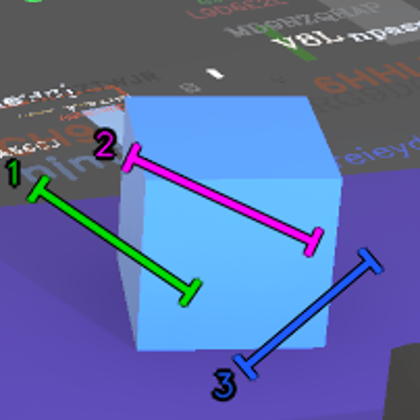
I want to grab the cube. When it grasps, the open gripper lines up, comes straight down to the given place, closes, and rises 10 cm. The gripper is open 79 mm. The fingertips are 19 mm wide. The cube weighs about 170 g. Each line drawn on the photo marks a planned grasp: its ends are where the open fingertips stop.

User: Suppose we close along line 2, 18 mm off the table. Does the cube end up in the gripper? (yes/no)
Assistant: no
